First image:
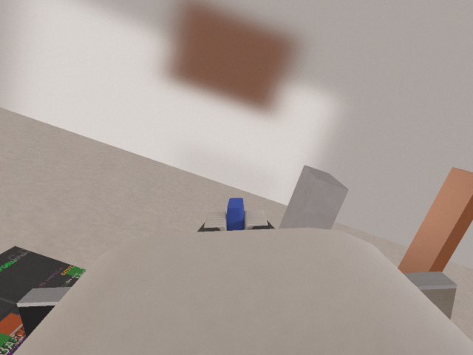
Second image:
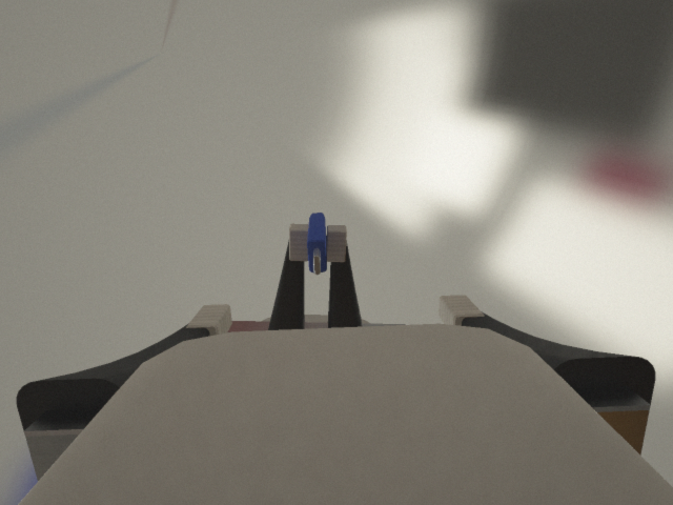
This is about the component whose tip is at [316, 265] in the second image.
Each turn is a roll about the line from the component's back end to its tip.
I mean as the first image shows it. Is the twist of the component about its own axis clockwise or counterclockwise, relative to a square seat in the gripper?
clockwise

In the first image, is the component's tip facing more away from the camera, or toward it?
away
